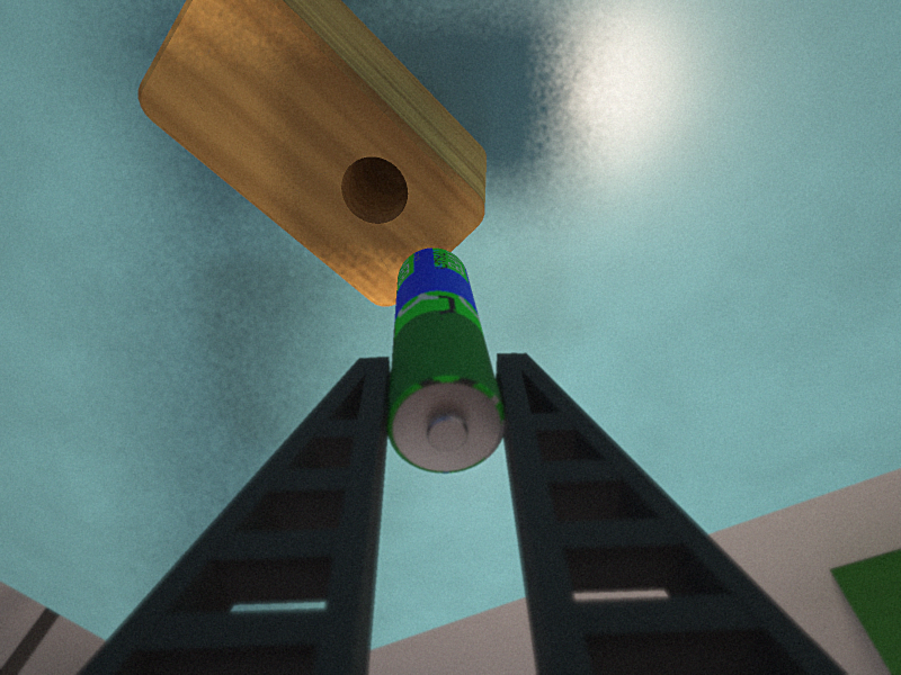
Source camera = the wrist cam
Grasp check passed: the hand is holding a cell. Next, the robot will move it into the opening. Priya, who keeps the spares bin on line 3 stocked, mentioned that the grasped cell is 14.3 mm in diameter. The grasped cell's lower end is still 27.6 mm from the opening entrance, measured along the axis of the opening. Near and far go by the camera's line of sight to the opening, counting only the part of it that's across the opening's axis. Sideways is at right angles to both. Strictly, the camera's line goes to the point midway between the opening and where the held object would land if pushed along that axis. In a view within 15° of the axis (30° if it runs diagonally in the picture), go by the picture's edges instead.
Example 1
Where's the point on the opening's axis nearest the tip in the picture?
[348, 233]
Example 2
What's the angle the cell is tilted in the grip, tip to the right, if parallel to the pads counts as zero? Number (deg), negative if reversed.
-2.1
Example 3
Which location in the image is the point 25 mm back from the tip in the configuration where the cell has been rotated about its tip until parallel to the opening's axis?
[418, 348]
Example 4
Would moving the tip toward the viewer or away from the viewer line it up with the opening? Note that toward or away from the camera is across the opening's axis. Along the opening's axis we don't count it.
Toward
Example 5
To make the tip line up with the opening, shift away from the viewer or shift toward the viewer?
Toward
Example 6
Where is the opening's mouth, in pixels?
[374, 191]
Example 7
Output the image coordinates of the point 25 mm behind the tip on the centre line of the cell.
[438, 336]
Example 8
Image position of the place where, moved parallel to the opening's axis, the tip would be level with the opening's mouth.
[443, 232]
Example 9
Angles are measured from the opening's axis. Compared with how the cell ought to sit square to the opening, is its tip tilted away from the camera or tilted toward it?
Away from the camera
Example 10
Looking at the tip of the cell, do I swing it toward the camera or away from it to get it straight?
Toward
